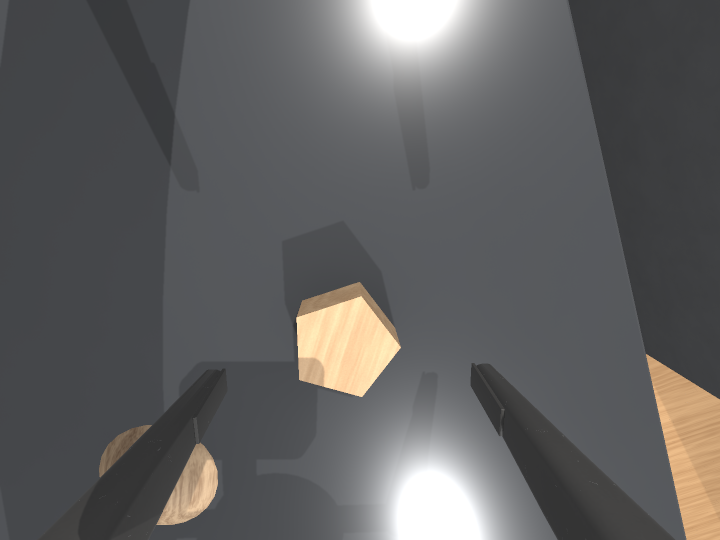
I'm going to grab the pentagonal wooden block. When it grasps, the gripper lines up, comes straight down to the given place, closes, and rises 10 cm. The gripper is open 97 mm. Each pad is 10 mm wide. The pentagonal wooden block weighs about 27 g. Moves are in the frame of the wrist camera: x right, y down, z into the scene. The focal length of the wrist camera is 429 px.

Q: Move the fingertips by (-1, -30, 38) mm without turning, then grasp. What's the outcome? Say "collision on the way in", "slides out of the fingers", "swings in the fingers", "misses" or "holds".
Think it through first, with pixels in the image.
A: Open fingertips: (249, 296) and (449, 293)
Their height above the table: 16 mm
Way in: clear.
The fingers overlap it by 10 mm from their tips.
They meet a corner or a slope.
That's too steep for friction to hold.
Answer: slides out of the fingers

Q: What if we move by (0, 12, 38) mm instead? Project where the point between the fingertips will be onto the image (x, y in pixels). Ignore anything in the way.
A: (351, 382)

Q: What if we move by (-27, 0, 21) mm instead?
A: (289, 365)

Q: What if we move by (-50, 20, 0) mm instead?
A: (225, 426)

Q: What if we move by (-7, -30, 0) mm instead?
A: (332, 302)

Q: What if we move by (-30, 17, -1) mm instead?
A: (272, 419)

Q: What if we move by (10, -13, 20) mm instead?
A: (372, 336)

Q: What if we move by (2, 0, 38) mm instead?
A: (354, 357)

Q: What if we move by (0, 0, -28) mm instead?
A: (347, 398)
